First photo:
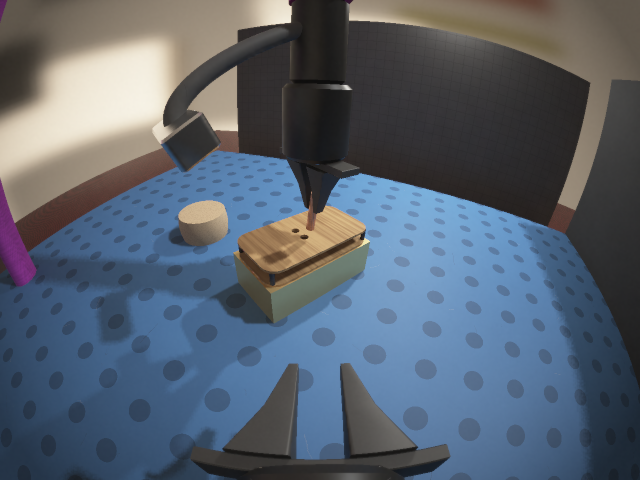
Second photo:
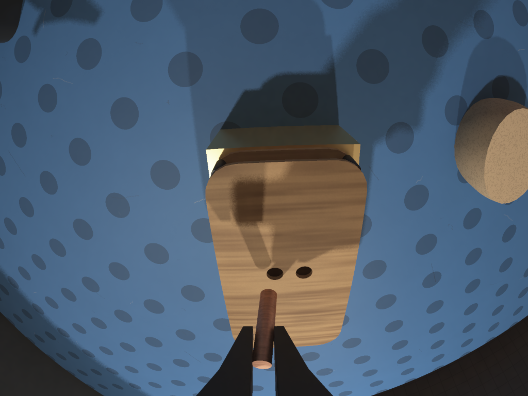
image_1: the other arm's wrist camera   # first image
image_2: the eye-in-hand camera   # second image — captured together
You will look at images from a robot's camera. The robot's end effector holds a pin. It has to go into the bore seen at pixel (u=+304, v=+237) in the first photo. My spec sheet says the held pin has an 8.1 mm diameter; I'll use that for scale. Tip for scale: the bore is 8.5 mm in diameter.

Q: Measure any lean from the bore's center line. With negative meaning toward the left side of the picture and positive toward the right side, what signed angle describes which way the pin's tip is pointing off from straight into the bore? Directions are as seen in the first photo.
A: -5°
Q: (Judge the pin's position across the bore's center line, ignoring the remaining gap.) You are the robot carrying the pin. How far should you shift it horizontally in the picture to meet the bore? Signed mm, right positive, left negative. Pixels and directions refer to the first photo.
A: -5 mm
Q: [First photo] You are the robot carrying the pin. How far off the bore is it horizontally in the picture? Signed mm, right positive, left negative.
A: +5 mm
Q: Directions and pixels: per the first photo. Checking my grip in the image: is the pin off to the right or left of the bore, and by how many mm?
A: Right, 5 mm
